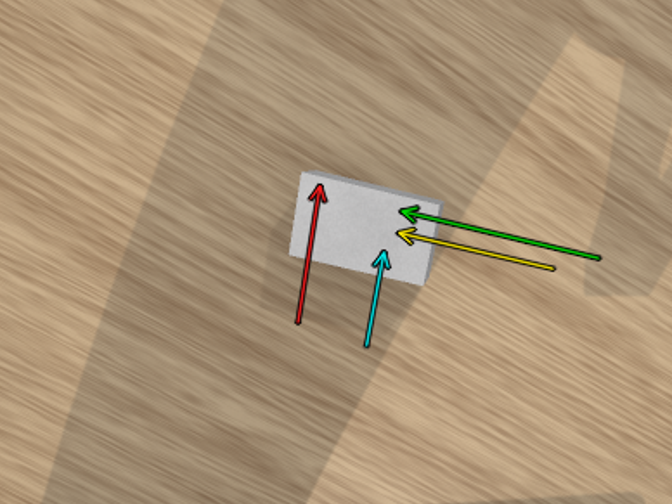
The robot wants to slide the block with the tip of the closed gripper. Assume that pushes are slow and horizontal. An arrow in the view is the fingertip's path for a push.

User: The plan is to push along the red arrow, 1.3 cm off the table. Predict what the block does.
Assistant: It slides, and turns clockwise by about 55° (seen from above).
